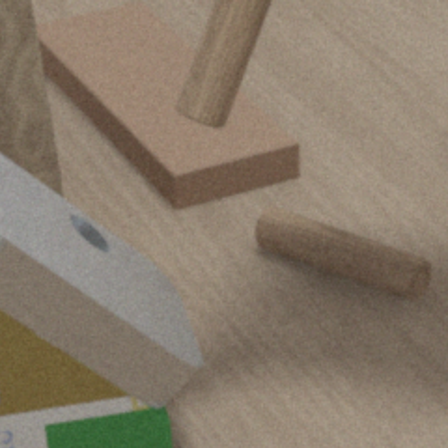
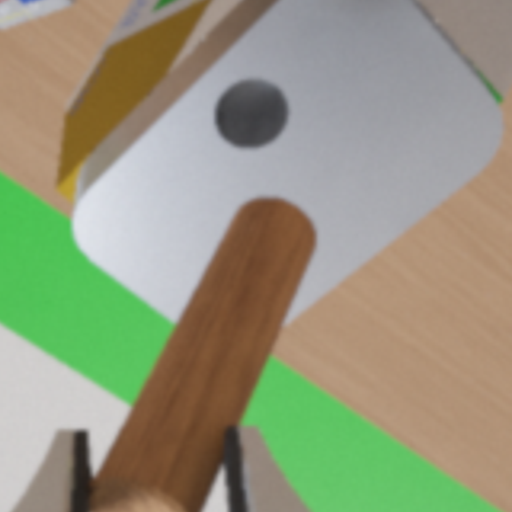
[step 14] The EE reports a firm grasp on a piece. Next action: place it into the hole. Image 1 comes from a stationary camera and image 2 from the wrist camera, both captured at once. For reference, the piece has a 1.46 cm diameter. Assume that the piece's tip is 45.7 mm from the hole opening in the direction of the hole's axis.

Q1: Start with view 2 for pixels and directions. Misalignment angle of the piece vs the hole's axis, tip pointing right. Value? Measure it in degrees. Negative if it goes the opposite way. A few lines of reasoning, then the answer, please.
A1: Tip at (275, 231)
50 mm back along its center line: (170, 450)
If it were straight, that would be at (315, 440)
The difference has a component of 146.5 px left
At about 7.69 px/mm, that's 146.5 / 7.69 = 19.1 mm
Its tail end leans asin(19.1 / 50) = 22° that way, so its tip points right
Final answer: 22
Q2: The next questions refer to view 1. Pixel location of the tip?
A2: (199, 119)
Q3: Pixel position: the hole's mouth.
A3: (90, 233)
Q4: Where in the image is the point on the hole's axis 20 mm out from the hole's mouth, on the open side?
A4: (136, 184)
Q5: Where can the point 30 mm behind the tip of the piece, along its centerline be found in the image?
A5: (237, 17)
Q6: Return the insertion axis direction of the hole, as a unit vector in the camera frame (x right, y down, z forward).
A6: [-0.69, 0.67, 0.26]
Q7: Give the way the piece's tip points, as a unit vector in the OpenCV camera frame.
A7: [-0.37, 0.89, 0.27]
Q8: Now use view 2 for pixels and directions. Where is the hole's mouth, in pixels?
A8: (251, 114)
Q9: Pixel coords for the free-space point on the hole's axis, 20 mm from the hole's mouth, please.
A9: (260, 162)
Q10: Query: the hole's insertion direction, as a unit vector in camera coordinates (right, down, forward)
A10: [-0.02, -0.67, 0.74]
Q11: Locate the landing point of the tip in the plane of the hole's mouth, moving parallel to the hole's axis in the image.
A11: (251, 109)
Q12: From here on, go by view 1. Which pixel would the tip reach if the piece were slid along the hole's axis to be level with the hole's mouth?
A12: (91, 233)
